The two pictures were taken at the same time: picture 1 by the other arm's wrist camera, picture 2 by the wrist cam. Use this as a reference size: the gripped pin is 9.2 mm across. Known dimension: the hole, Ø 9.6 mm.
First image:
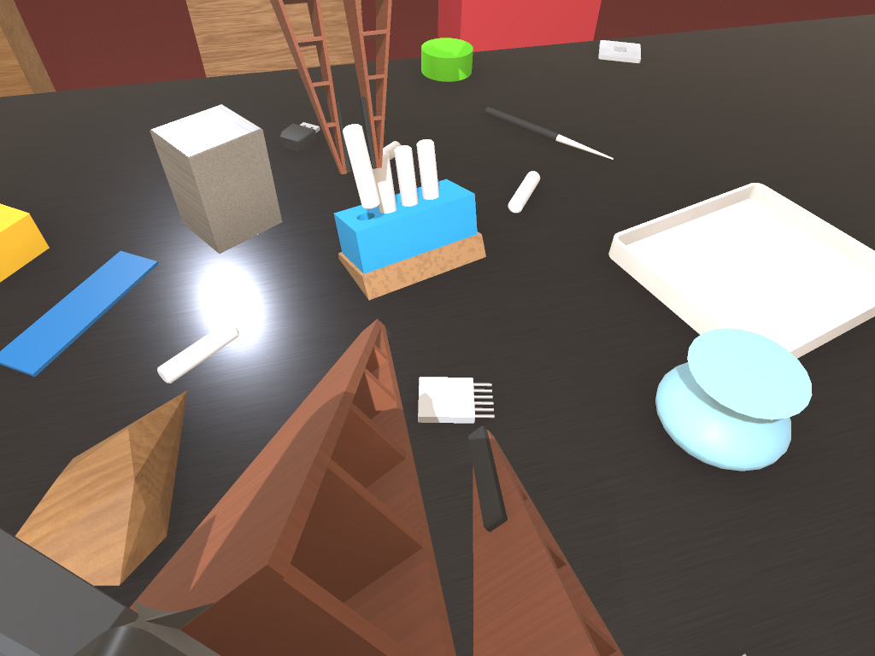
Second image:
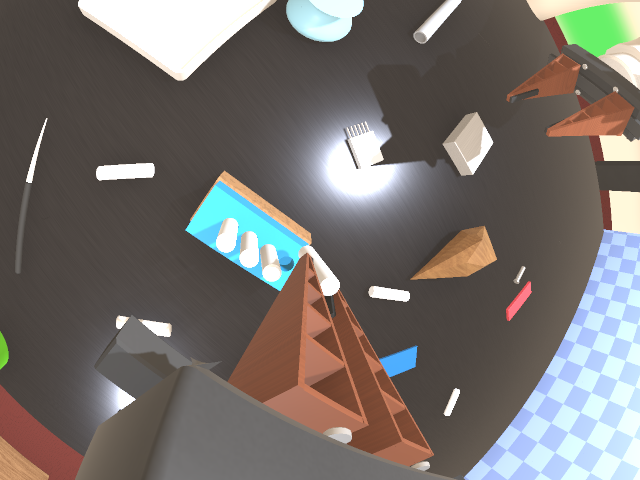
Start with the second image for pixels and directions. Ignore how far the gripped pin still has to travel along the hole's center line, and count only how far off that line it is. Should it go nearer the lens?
No
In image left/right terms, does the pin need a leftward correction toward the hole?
Yes
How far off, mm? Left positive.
-13 mm
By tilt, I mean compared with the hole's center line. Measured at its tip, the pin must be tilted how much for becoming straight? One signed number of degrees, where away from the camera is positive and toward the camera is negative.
+3°
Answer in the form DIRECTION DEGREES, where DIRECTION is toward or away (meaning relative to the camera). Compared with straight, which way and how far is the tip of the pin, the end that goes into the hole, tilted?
toward 3
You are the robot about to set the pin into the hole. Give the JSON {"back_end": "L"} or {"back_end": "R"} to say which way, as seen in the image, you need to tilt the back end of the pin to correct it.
{"back_end": "L"}
